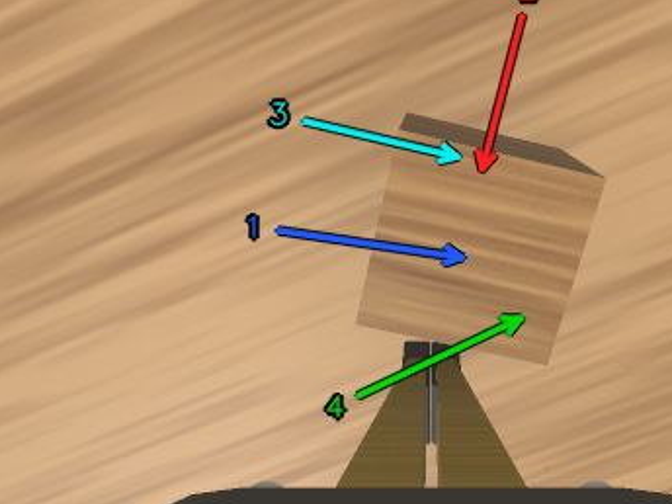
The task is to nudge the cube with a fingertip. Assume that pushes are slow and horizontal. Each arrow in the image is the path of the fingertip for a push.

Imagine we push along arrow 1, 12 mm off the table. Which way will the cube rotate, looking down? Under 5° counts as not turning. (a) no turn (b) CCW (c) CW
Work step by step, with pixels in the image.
The push goes from (279, 230) to (461, 257).
In the image, it goes mostly right.
The center of mass is at (469, 226). Projected to the push's height, it's at (468, 219).
The push's line passes below the center of mass.
Pushing right, below the center of mass, turns it counterclockwise.
Answer: b
